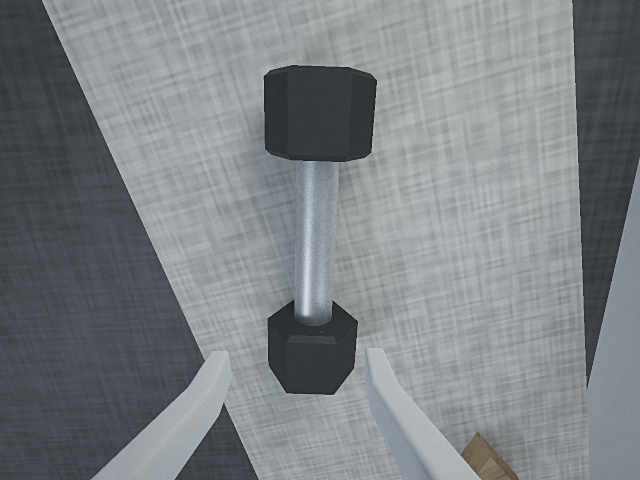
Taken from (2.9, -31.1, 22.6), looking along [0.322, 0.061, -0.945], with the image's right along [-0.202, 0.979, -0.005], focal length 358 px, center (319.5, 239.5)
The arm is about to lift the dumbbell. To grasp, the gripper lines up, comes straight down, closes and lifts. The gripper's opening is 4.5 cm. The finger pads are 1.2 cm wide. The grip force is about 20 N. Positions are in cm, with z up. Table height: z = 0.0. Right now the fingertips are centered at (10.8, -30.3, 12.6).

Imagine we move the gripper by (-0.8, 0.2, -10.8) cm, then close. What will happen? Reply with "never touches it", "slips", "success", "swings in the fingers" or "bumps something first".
success

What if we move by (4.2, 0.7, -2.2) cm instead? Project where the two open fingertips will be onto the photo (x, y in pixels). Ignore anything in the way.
(246, 413) and (350, 412)

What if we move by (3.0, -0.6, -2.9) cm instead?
(223, 376) and (326, 374)

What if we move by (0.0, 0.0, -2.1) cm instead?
(243, 330) and (358, 328)

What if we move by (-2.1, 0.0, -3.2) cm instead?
(257, 270) and (369, 267)

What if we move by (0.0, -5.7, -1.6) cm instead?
(86, 310) and (208, 308)

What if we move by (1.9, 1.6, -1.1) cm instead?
(273, 395) and (390, 393)

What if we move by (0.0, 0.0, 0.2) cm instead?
(229, 369) and (365, 367)
